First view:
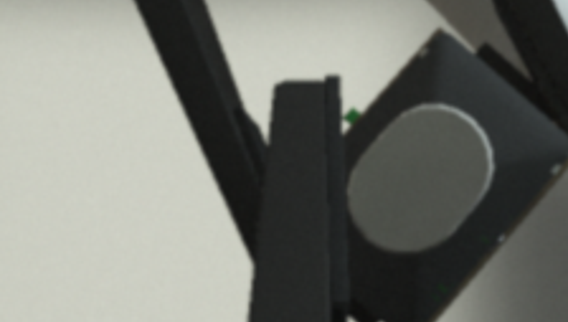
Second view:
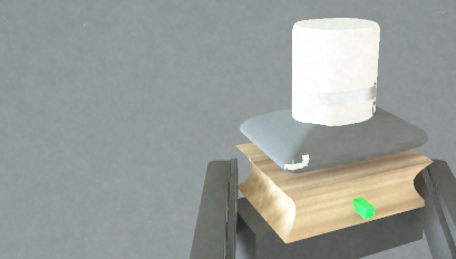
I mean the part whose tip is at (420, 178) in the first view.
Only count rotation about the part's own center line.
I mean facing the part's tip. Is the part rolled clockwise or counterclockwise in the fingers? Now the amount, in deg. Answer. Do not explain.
Counterclockwise, 22°
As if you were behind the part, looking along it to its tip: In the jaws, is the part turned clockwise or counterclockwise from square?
Clockwise
